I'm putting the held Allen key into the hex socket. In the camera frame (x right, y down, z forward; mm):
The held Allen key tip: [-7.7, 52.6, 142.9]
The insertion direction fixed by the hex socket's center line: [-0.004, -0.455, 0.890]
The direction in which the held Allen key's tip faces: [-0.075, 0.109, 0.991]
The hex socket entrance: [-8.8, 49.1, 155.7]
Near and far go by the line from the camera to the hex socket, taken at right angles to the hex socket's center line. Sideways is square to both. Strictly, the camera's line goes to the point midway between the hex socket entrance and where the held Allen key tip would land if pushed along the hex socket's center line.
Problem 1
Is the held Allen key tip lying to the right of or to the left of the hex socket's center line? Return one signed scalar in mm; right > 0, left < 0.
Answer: 0.9
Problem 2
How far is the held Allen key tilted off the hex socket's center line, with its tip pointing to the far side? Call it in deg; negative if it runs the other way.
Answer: 34
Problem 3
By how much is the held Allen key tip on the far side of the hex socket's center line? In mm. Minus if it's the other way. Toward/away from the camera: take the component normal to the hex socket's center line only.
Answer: -2.8
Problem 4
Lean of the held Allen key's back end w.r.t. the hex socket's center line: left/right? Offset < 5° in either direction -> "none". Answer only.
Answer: none
